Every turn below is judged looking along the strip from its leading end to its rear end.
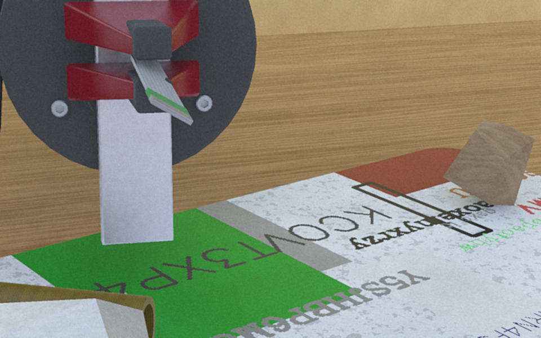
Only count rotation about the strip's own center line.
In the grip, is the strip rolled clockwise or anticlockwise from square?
clockwise

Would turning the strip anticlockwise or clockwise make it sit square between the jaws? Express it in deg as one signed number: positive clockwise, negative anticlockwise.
-31.3
